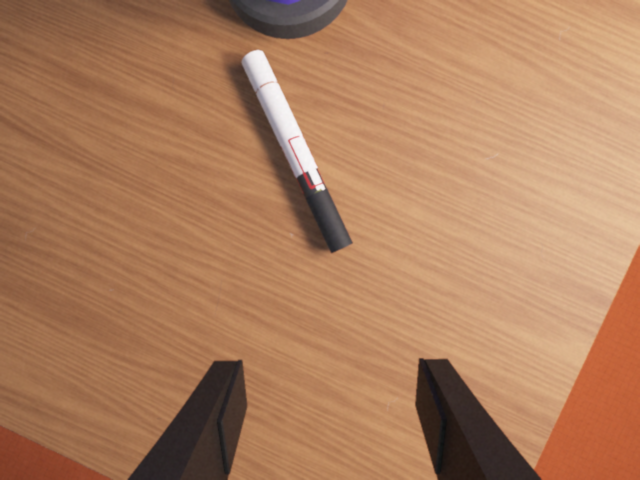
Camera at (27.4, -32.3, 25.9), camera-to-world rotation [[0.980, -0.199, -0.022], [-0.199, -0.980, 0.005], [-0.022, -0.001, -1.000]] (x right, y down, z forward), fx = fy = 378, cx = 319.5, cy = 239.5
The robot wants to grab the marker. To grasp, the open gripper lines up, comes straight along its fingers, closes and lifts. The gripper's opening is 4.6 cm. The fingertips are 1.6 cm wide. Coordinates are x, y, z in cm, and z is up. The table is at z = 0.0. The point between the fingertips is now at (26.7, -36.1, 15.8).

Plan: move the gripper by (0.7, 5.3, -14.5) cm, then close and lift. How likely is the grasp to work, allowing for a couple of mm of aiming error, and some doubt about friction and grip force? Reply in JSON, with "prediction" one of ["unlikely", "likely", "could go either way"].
{"prediction": "could go either way"}
